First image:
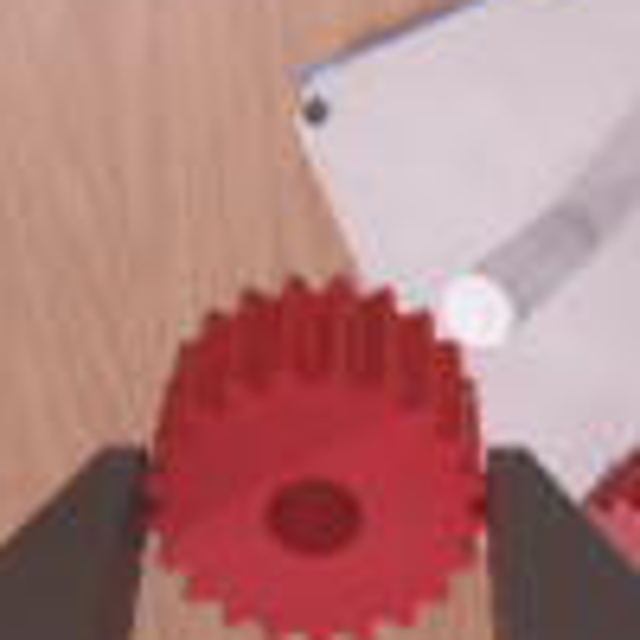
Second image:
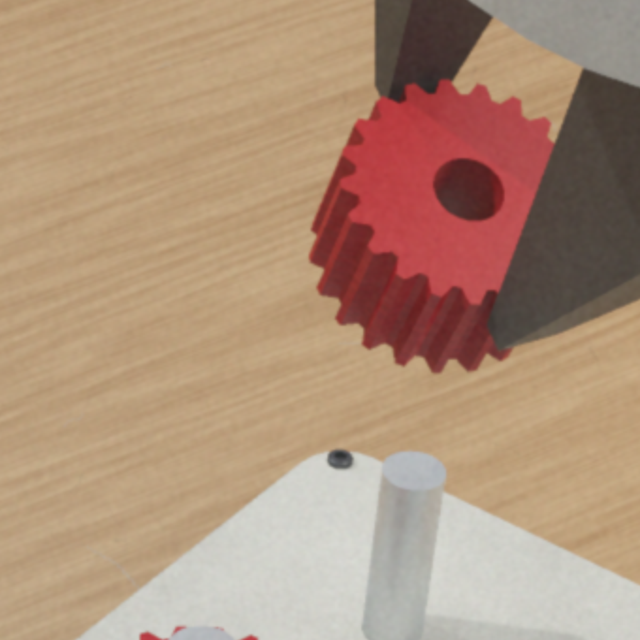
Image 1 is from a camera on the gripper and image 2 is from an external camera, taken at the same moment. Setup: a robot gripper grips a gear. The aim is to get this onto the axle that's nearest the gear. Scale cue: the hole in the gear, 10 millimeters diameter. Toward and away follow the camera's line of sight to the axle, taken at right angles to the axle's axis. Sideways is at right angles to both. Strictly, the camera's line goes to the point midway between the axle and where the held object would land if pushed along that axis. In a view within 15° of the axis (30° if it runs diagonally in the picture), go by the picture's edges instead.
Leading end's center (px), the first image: (320, 412)
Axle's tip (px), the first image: (477, 311)
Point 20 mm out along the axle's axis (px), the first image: (406, 372)
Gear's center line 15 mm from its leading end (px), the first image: (316, 489)
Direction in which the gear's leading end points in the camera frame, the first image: [0.00, -0.49, 0.87]
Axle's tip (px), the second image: (414, 470)
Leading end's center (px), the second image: (431, 263)
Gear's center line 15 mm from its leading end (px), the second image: (459, 208)
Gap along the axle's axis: 34.5 mm
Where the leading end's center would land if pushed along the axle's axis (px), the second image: (405, 457)
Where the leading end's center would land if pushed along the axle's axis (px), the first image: (453, 303)
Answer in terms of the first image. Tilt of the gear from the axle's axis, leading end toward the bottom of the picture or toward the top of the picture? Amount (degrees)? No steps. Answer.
23° up
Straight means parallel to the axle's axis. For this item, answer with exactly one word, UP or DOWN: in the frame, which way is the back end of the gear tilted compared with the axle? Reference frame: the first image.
DOWN
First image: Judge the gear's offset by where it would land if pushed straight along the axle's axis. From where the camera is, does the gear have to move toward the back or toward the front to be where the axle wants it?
front
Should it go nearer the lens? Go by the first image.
Yes
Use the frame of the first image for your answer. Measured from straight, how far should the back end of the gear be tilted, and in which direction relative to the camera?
16°, away from the camera
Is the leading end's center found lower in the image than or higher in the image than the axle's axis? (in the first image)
Higher
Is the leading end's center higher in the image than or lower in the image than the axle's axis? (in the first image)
Higher
